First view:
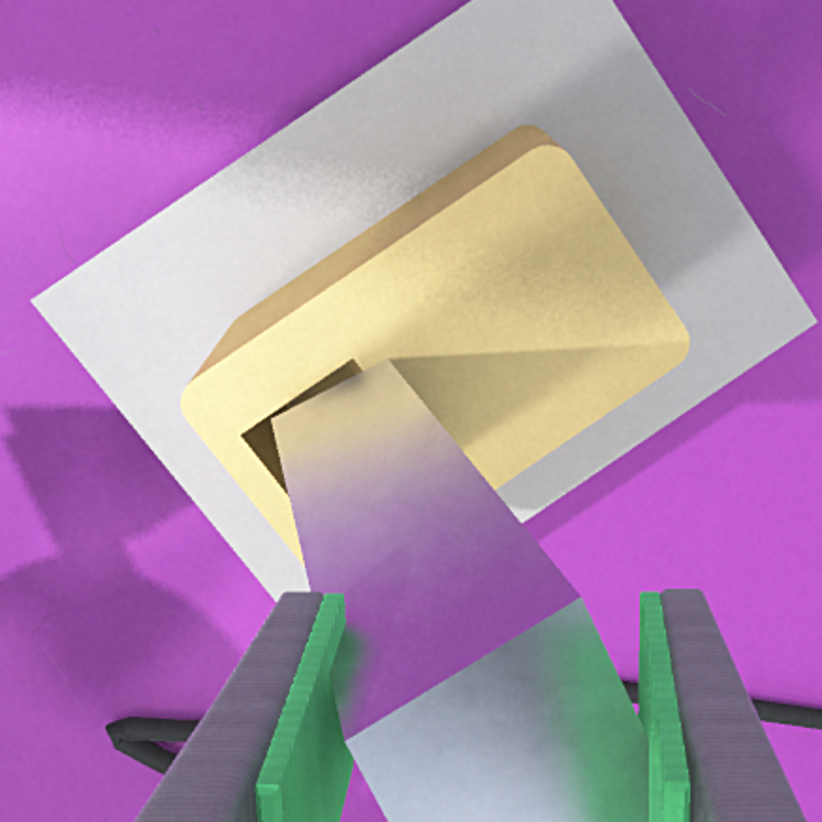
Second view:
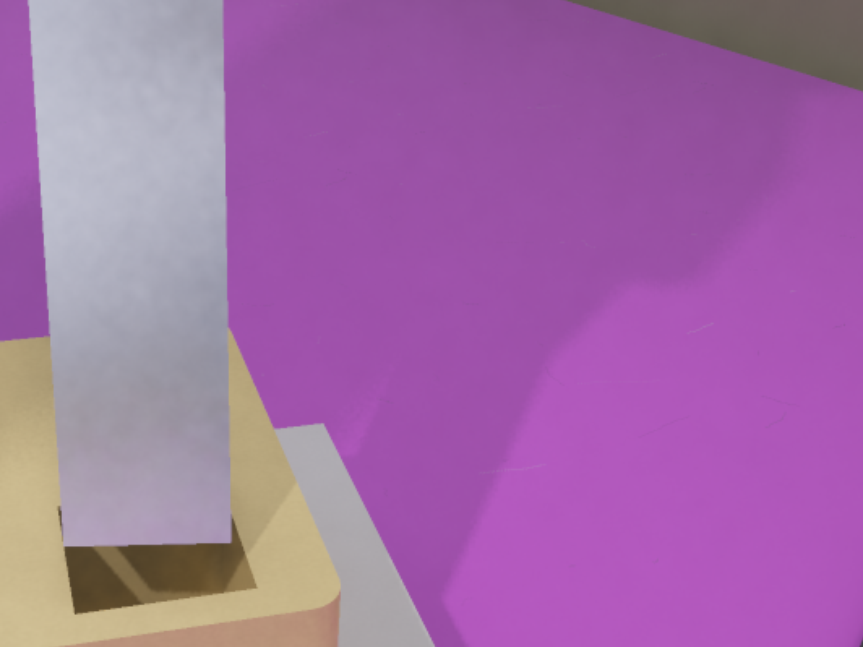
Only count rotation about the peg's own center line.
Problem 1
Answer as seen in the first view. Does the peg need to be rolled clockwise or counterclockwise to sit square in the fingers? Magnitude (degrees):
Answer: clockwise, 24°

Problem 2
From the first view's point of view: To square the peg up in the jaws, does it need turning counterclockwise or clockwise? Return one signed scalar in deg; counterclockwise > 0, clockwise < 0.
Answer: -24

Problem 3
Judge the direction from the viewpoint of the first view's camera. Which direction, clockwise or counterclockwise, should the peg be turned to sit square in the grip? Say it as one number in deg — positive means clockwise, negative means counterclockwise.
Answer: 24

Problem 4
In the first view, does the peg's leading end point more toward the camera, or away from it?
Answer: away
